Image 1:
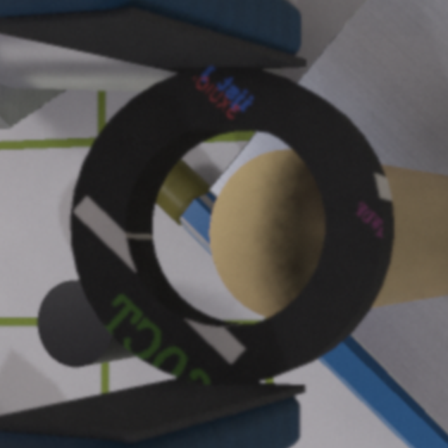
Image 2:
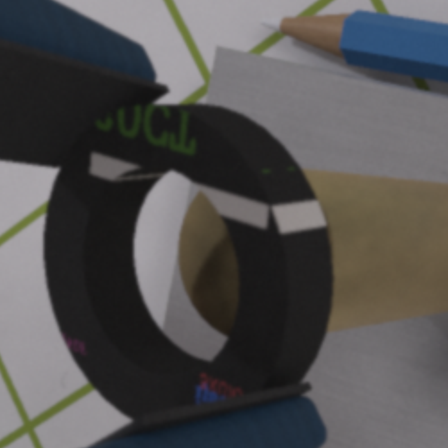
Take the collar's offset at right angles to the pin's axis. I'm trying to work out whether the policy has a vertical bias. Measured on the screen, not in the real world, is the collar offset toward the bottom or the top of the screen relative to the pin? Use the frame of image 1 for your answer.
Top

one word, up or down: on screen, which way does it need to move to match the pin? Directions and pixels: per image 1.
down

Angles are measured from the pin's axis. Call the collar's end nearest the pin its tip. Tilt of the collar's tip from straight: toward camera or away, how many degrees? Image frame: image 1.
Away, 11°
